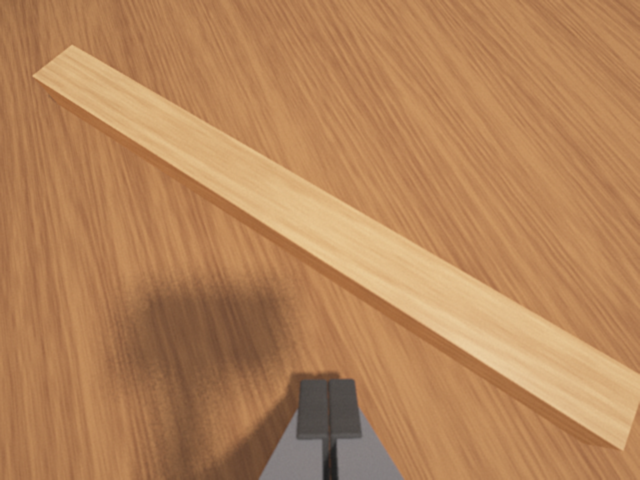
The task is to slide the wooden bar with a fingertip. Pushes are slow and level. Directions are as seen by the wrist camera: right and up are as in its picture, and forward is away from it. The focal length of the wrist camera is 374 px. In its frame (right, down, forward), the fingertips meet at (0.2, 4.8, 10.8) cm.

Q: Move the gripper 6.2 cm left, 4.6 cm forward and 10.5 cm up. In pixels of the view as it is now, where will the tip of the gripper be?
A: (174, 101)

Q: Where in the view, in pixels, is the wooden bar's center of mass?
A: (283, 209)

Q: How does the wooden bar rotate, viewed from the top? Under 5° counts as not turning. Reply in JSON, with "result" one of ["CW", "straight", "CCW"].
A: {"result": "CW"}

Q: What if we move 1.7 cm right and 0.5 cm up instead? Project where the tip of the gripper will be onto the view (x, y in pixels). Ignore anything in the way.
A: (388, 387)
